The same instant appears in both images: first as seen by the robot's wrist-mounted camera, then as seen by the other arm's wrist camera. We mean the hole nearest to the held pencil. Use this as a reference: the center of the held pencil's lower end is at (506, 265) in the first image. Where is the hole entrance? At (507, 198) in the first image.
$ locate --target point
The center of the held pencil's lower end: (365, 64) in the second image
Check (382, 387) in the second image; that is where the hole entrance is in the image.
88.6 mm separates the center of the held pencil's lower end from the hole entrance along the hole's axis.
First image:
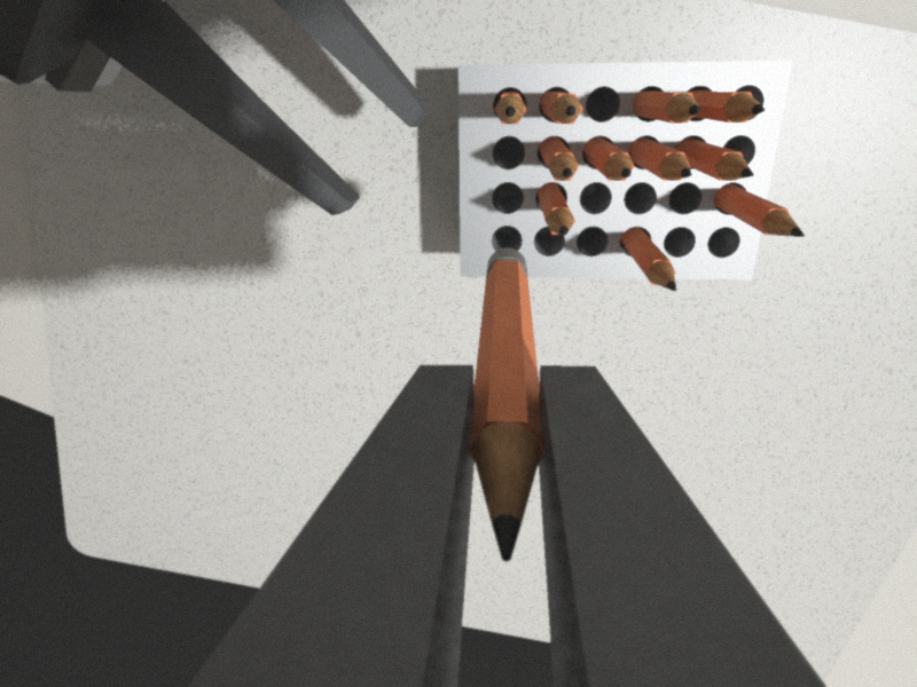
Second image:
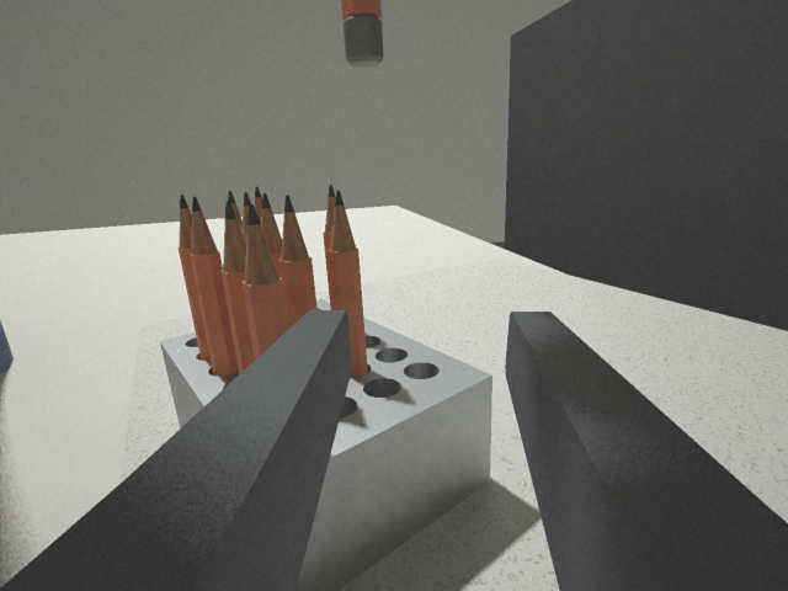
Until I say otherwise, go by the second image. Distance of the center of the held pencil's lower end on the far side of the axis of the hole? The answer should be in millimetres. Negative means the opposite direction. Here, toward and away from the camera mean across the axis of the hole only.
0.4
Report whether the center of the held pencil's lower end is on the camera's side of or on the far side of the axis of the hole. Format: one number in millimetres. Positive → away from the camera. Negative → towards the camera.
0.4
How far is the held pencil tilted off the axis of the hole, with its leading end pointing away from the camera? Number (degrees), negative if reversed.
0
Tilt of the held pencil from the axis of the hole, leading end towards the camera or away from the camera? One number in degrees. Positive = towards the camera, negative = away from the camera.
0
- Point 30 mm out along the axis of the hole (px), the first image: (507, 213)
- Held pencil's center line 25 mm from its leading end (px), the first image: (506, 300)
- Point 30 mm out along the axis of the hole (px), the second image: (376, 294)
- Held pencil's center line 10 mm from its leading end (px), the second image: (362, 16)
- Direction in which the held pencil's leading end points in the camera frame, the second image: [0.05, 0.95, 0.31]
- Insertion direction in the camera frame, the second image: [0.05, 0.95, 0.31]
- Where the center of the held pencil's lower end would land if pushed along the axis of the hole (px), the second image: (385, 386)
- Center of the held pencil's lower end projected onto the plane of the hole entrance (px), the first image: (507, 200)
